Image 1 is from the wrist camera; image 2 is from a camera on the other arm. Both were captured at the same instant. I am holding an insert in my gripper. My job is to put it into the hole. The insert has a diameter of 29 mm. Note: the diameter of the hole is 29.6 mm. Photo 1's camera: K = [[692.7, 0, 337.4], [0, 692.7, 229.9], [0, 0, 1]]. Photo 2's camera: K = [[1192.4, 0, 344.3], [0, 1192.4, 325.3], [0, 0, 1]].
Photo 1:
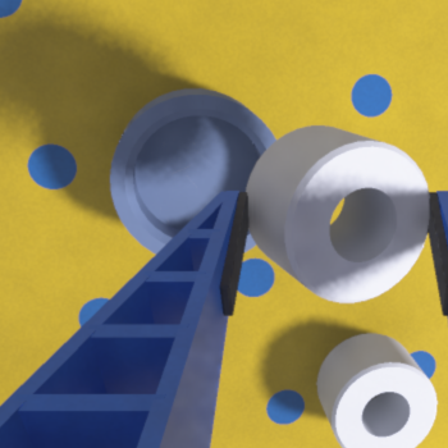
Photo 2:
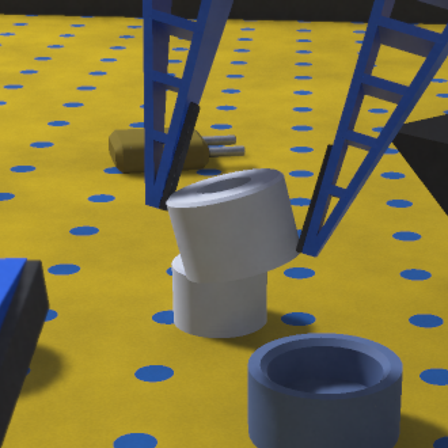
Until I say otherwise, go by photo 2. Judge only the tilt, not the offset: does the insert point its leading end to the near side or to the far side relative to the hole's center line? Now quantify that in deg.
Near side, 5°
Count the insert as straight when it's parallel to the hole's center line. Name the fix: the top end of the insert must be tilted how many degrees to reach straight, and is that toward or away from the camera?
5 degrees toward the camera
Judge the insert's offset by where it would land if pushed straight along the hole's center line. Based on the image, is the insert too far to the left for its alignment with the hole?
Yes
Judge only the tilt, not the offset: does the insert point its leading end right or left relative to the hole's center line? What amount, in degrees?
Right, 14°
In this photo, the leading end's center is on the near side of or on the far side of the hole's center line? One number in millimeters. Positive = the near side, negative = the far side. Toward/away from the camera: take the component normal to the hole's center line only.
-3
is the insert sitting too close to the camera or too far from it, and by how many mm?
too far from the camera, 3 mm
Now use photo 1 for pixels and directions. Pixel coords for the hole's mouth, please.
(201, 182)
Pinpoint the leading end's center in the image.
(314, 199)
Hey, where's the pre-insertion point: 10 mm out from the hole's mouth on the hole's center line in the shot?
(203, 191)
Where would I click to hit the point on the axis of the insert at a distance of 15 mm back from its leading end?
(351, 218)
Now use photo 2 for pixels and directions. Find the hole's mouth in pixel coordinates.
(325, 364)
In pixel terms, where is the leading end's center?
(243, 262)
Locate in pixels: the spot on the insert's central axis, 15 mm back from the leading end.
(228, 203)
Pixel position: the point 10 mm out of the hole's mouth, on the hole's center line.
(326, 328)
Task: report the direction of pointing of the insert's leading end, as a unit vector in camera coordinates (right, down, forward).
[0.21, 0.92, 0.32]
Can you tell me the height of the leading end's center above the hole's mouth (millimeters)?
26 mm
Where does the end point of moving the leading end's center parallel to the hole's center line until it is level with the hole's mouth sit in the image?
(244, 358)
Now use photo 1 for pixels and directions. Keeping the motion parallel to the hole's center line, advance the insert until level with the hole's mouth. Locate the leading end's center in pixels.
(292, 174)
